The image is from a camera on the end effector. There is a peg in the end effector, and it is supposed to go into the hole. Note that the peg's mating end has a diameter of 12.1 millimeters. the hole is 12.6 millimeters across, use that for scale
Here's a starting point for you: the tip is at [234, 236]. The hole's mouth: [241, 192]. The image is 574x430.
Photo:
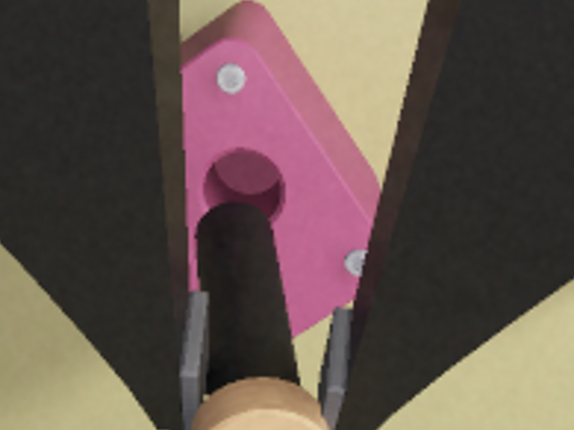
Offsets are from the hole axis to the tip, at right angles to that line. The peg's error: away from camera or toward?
Away from the camera.

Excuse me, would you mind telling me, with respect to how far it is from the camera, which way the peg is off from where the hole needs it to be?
Too far from the camera

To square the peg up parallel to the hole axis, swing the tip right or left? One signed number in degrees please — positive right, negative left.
10

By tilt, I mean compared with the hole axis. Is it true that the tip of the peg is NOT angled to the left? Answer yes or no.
no

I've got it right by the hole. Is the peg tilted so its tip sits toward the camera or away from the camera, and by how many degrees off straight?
Tip toward the camera, 10°

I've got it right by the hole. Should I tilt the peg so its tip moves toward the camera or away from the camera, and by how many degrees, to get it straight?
Tip away from the camera, 10°
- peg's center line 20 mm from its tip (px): [243, 308]
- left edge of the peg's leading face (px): [195, 230]
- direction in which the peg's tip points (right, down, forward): [-0.14, -0.64, 0.75]
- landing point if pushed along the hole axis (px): [239, 214]
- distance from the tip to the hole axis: 0.38 cm
